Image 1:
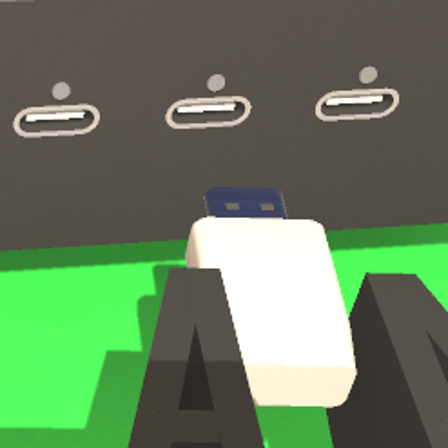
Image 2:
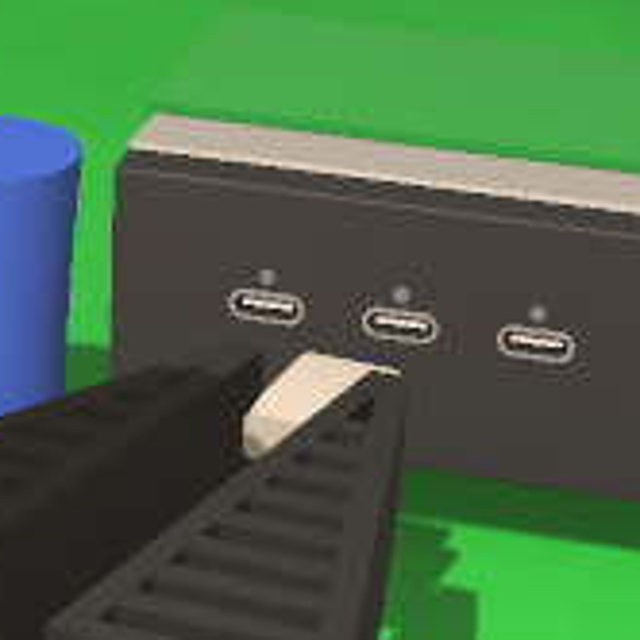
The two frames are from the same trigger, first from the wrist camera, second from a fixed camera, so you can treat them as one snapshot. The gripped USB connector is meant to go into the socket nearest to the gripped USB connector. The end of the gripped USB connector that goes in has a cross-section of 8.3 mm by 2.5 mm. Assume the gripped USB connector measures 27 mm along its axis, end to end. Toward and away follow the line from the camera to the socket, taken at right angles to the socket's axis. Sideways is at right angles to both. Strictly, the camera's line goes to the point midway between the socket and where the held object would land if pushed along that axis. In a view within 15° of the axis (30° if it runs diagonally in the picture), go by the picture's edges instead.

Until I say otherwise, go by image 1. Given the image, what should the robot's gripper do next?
Tilt the gripped USB connector's back end 6.6 degrees to the right and 3.5 degrees away from the viewer, pivoting on its tip. Shift the gripped USB connector 1.1 mm away from the viewer. Then push it straight in.
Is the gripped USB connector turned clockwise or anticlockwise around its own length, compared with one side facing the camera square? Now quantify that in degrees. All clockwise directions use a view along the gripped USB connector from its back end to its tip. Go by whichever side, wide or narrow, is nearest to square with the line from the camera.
clockwise, 20.8 degrees
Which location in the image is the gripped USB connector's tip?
(242, 195)
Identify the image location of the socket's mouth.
(208, 112)
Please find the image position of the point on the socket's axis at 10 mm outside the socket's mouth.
(231, 168)
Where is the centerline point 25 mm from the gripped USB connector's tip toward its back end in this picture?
(280, 367)
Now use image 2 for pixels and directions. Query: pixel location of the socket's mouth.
(400, 325)
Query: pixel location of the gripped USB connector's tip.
(370, 362)
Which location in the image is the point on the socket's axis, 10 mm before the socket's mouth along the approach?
(384, 353)
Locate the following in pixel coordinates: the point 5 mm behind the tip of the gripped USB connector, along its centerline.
(357, 377)
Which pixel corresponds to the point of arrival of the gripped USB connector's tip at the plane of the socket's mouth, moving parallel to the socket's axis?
(396, 317)
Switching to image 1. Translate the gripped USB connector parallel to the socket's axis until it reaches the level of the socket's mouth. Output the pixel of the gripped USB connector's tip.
(205, 105)
